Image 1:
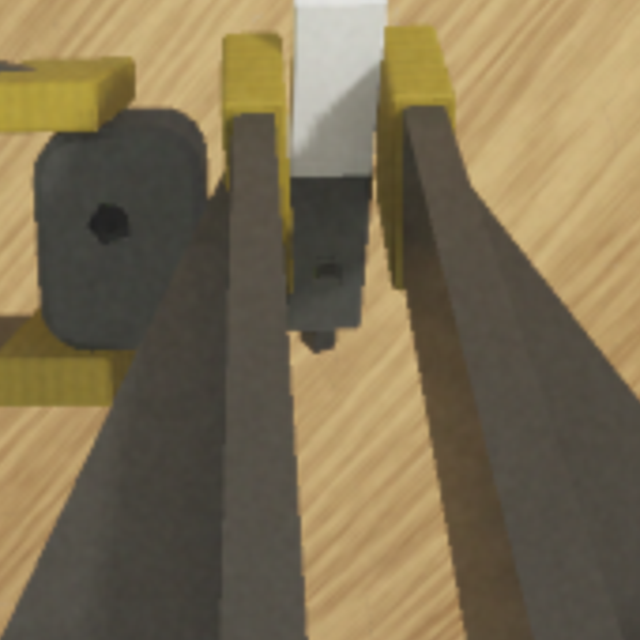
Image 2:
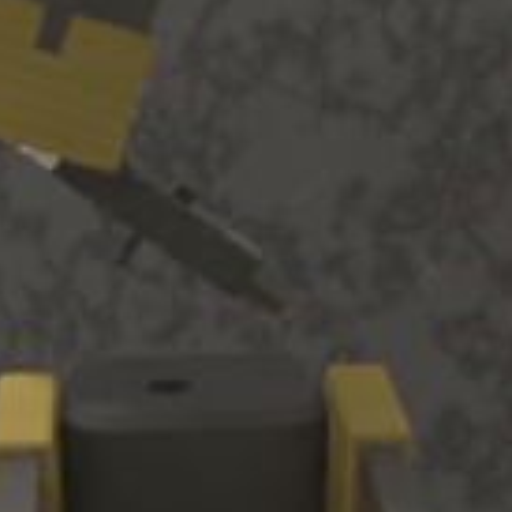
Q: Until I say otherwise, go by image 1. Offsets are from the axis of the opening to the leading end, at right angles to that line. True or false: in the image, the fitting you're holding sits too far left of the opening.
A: False
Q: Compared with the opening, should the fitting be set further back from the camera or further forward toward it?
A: Further forward
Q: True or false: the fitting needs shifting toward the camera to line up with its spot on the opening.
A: True
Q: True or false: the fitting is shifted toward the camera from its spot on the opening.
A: False
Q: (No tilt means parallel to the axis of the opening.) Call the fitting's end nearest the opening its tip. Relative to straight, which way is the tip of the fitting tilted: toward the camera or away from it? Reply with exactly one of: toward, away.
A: away
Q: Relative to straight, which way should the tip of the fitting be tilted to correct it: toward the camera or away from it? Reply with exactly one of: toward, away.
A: toward
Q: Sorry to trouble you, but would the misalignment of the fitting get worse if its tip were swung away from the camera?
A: Yes
